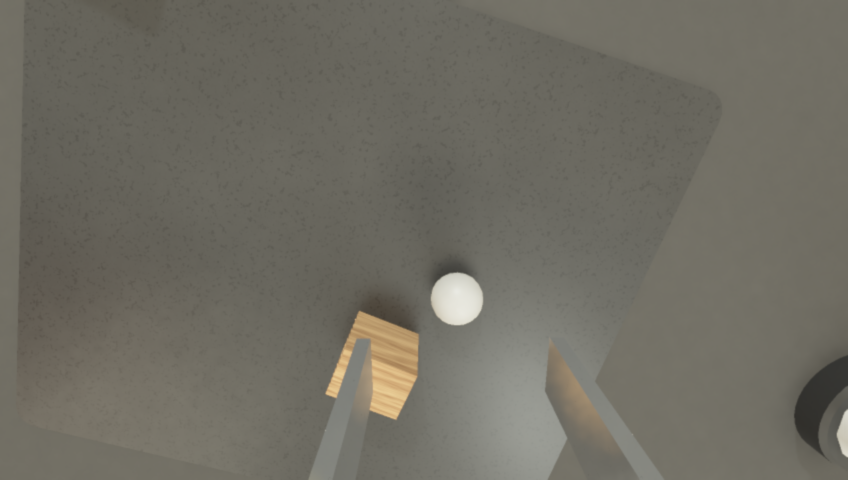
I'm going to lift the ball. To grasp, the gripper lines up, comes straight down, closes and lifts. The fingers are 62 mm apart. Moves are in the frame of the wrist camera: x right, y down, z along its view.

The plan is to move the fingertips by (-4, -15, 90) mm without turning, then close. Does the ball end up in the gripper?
No

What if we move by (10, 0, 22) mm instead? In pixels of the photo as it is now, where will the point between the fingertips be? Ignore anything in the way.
(478, 345)

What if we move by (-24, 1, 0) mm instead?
(391, 366)

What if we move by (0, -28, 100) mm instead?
(444, 265)

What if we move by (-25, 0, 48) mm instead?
(399, 330)

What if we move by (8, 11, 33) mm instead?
(469, 364)

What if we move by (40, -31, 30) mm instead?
(543, 270)

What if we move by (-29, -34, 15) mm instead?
(383, 264)
